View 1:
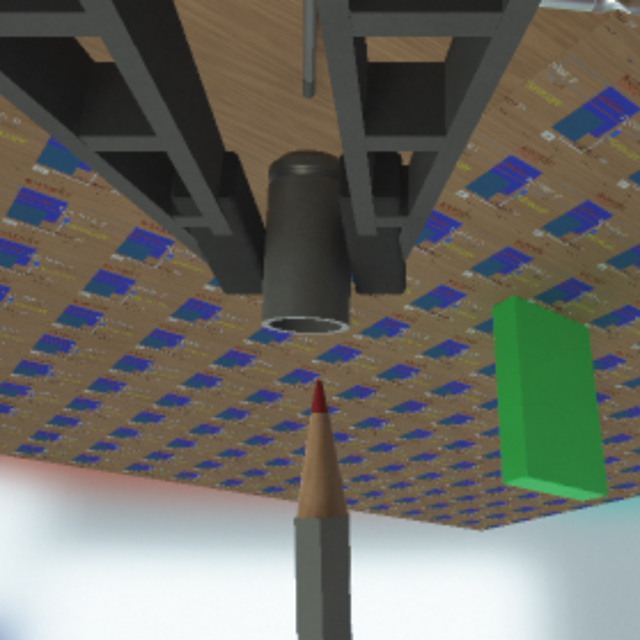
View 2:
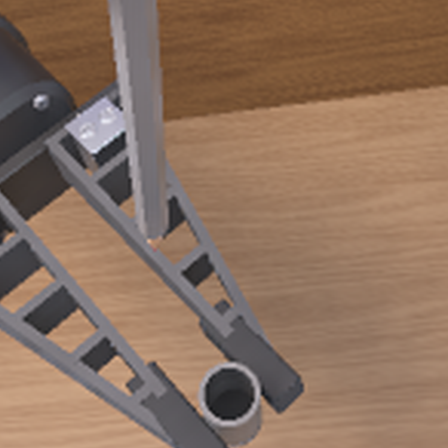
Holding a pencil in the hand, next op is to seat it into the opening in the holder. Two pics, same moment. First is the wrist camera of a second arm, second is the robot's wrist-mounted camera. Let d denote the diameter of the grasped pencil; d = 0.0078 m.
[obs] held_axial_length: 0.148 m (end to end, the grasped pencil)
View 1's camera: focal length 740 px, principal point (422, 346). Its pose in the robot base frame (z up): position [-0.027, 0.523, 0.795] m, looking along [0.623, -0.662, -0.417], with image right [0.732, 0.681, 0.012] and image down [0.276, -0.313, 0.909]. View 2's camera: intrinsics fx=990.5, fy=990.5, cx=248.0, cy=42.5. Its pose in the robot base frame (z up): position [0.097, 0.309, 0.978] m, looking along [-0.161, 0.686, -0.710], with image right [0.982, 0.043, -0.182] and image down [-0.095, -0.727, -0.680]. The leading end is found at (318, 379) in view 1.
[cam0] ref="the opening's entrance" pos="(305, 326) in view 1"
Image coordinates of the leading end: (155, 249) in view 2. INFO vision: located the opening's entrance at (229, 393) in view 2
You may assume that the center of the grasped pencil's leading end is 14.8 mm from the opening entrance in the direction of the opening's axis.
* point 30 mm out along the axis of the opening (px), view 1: (299, 490)
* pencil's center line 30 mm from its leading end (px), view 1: (324, 616)
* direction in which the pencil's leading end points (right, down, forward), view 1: [-0.04, -0.99, 0.11]
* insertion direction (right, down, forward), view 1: [0.01, -0.99, 0.17]
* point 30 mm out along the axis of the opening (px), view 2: (223, 365)
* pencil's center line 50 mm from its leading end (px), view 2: (148, 173)
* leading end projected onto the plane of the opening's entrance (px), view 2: (161, 267)
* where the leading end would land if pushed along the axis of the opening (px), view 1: (322, 270)

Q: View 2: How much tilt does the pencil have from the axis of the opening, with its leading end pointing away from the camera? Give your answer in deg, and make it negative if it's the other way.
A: 2

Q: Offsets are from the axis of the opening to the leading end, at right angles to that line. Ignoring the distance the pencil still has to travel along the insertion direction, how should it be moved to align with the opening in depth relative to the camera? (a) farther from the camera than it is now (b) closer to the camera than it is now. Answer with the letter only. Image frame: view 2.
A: b
